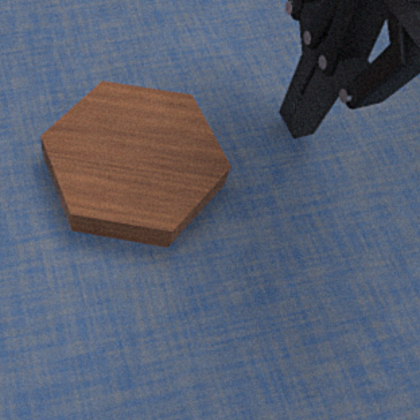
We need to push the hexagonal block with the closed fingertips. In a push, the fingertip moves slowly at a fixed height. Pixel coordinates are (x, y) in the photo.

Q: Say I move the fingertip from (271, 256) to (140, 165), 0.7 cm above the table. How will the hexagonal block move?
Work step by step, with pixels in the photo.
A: In the photo, it goes mostly left.
The center of mass is at (133, 160).
The push's line passes through the center of mass.
Pushing left, through the center of mass, slides it with almost no turn.
Answer: It slides along with almost no turn.
